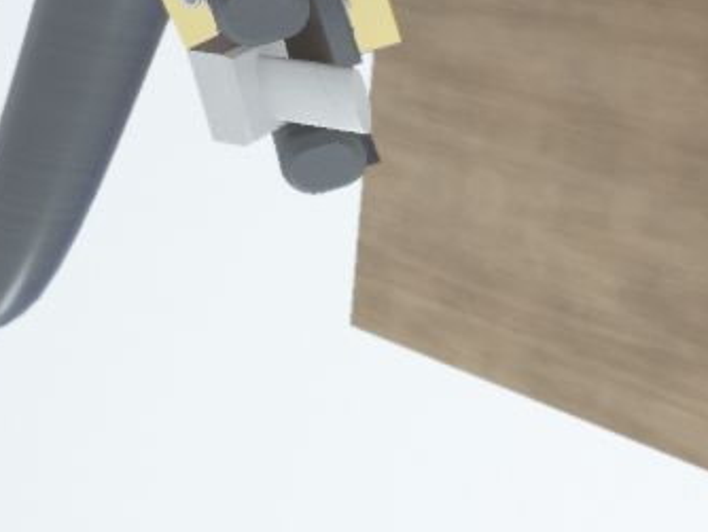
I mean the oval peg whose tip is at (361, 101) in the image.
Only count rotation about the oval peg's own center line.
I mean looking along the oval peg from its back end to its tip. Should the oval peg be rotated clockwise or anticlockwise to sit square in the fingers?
clockwise
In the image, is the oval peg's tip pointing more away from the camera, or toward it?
toward
